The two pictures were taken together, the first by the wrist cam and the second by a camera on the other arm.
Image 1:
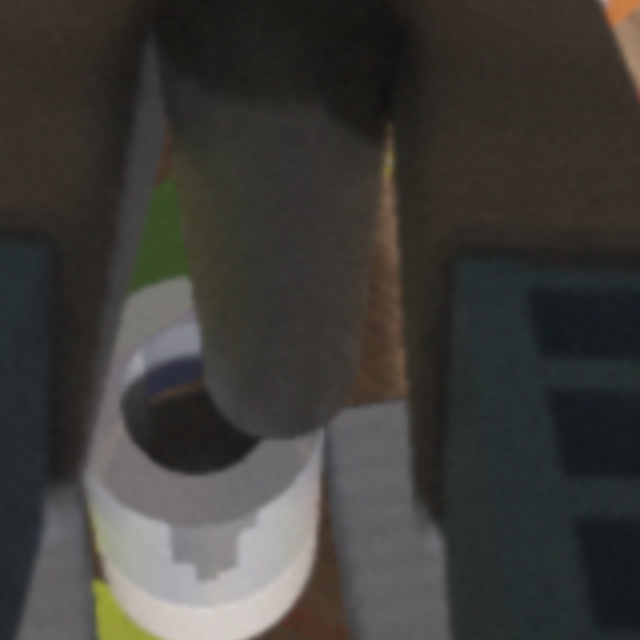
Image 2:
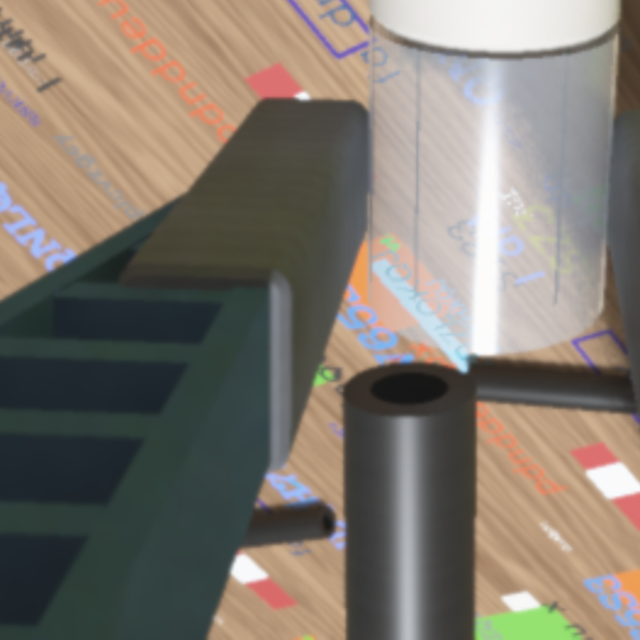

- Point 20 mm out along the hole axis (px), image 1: (191, 306)
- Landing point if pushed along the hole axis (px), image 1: (280, 400)
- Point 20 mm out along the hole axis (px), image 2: (479, 492)
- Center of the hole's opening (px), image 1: (198, 397)
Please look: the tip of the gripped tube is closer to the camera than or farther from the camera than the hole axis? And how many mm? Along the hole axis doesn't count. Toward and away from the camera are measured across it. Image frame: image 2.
Closer, 0.8 mm
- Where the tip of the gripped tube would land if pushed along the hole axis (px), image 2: (410, 297)
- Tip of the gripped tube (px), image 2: (409, 388)
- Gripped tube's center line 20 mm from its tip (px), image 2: (410, 597)
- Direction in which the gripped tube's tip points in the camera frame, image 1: [-0.03, 0.44, 0.90]
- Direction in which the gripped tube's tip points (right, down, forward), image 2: [0.01, -0.99, -0.15]
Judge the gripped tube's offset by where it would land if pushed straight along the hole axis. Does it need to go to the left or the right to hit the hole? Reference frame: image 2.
right
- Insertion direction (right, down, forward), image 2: [0.03, -0.96, -0.28]
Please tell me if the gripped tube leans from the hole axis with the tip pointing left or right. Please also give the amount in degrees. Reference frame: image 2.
Left, 1 degree
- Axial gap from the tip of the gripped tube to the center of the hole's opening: 8.8 mm
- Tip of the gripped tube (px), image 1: (281, 361)
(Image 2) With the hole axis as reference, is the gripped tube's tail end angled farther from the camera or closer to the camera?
Closer
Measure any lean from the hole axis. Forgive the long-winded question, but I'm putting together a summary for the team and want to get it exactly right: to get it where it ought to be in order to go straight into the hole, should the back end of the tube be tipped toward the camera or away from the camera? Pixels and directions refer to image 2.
Away
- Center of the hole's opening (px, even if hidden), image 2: (485, 293)
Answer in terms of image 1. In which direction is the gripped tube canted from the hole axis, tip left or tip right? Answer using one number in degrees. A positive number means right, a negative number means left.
1
